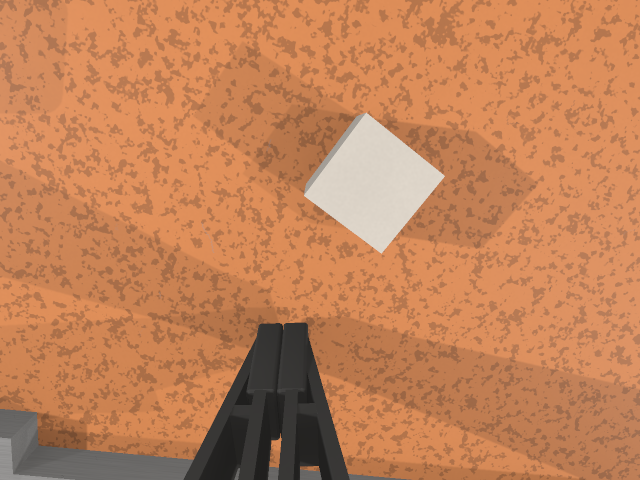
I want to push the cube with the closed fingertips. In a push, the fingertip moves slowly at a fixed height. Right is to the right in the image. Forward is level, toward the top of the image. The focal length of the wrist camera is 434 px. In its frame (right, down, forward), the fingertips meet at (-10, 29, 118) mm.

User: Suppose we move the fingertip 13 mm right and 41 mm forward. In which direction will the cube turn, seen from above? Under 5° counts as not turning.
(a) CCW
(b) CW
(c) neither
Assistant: b

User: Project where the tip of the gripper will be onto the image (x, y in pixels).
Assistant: (331, 194)

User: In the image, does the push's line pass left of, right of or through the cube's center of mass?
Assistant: Left of it
